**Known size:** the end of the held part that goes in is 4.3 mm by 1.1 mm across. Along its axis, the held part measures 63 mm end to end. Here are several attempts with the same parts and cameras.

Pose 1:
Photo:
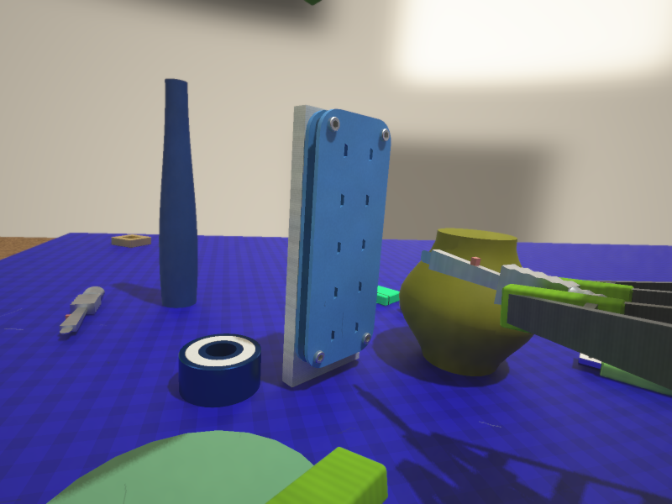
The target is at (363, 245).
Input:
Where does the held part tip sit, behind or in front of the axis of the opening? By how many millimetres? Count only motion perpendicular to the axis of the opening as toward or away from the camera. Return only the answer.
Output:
0 mm

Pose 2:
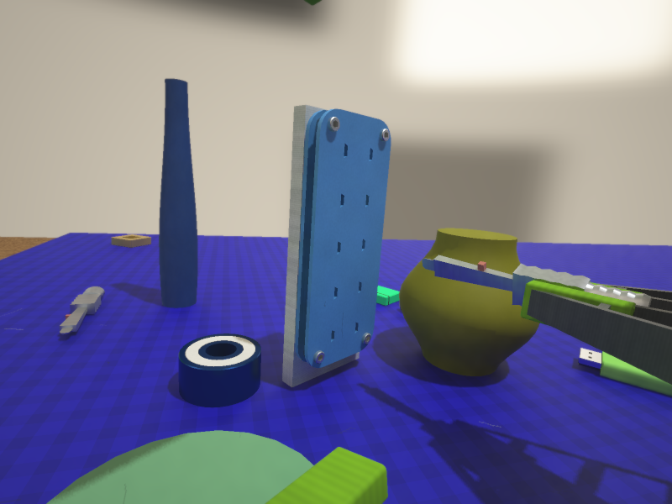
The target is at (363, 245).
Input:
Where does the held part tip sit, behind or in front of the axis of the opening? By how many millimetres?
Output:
3 mm behind

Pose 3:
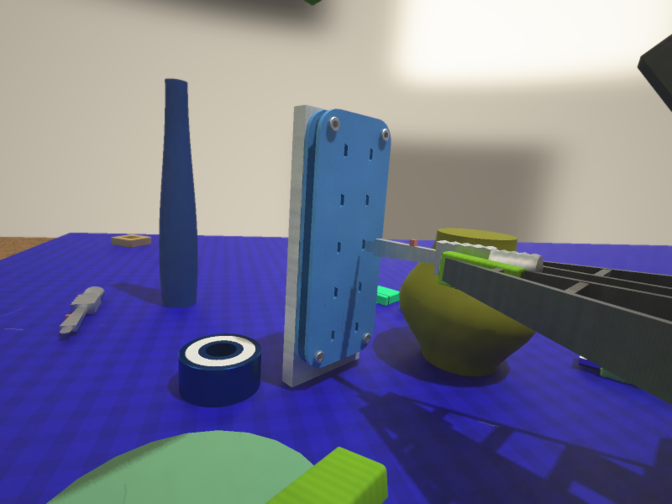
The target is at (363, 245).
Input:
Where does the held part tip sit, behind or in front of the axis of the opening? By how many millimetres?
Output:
1 mm in front

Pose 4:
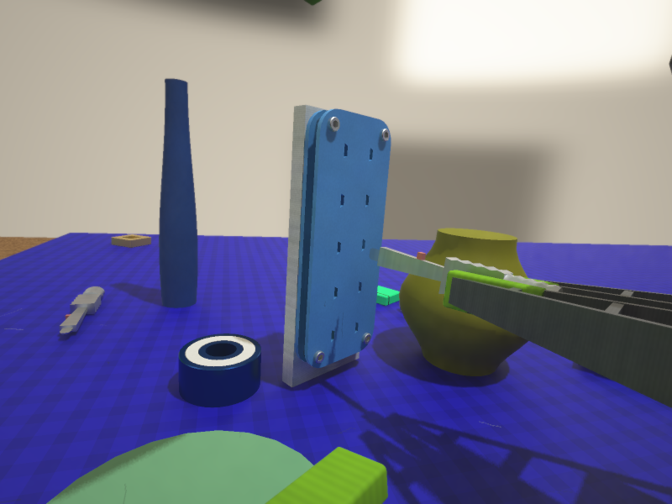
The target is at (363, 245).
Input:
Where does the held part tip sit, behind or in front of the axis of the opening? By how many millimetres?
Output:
8 mm in front

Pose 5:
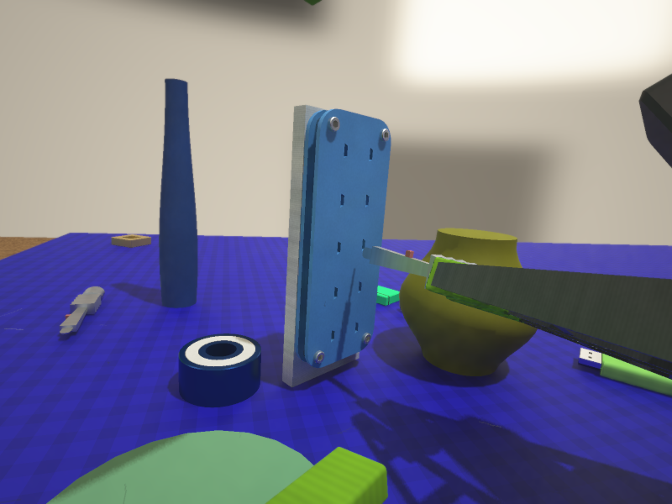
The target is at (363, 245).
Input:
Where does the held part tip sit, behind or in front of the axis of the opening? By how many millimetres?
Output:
3 mm in front

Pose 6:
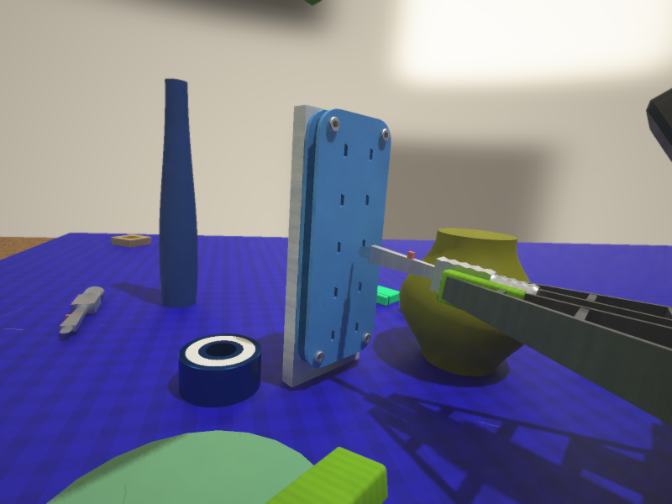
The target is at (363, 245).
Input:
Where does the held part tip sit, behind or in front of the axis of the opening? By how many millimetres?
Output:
5 mm in front

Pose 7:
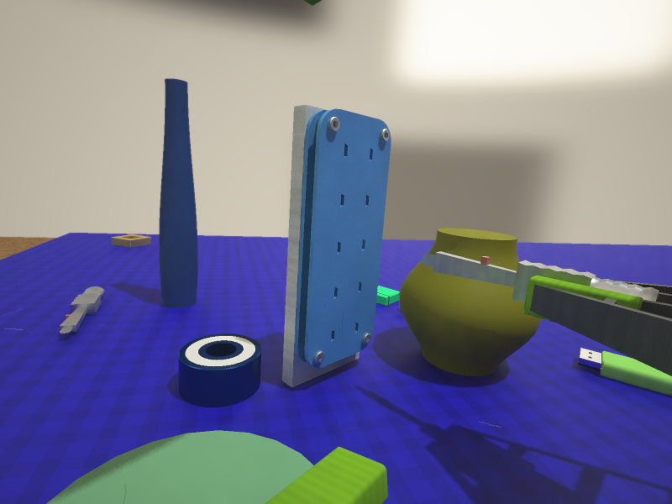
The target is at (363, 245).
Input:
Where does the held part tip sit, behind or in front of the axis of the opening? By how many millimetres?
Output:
0 mm

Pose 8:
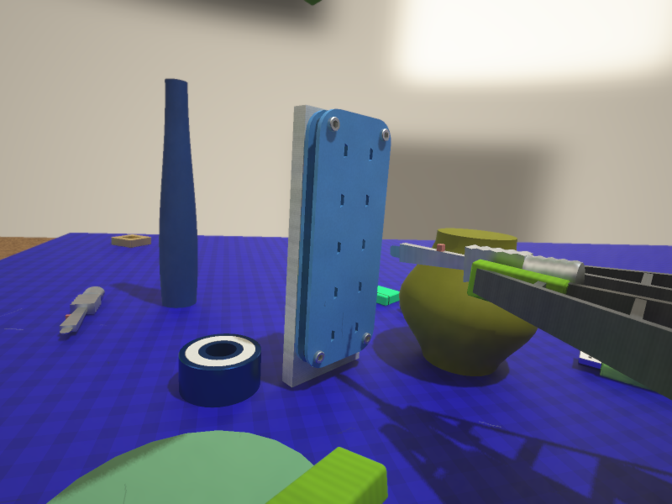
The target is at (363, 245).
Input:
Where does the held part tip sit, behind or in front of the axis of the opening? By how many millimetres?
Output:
1 mm behind
